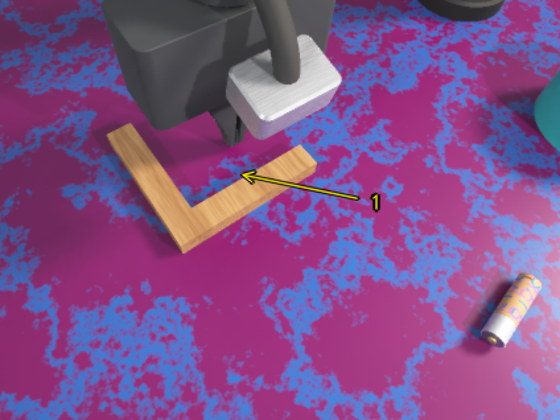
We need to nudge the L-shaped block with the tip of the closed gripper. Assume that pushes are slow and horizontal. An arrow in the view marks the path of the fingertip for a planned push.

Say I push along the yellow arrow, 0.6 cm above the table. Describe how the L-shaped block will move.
It slides, and turns counterclockwise by about 20° (seen from above).
